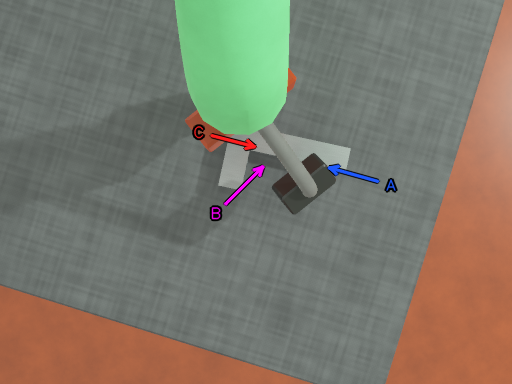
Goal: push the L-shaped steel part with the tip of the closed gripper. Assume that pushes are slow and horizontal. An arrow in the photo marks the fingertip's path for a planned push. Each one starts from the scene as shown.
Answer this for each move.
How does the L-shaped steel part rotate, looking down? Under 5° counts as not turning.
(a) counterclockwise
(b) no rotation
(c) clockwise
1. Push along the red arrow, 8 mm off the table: b
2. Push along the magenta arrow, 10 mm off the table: b
